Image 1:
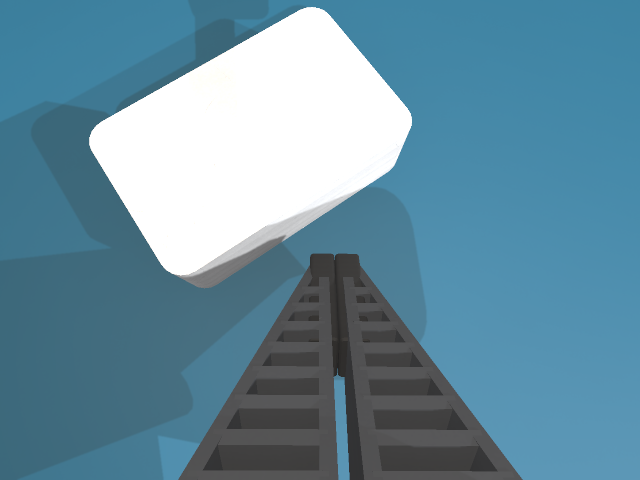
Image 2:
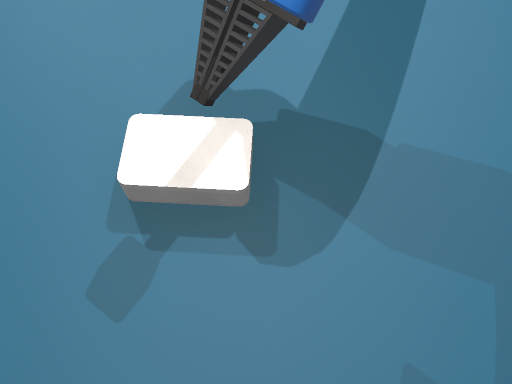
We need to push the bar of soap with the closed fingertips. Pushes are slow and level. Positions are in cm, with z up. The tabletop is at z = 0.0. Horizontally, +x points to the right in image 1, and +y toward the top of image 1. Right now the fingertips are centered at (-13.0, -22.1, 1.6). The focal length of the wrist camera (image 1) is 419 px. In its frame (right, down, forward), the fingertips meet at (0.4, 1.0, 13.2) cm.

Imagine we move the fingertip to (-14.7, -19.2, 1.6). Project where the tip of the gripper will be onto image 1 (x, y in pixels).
(281, 182)

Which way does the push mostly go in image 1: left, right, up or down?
up

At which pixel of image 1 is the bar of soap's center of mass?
(257, 148)

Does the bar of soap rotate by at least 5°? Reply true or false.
false

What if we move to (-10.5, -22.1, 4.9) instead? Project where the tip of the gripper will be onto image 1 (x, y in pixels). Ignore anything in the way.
(444, 246)

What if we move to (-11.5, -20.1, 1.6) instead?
(381, 209)

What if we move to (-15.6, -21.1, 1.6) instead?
(254, 238)

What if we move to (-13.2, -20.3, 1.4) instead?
(326, 217)

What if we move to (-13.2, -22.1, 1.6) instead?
(328, 270)
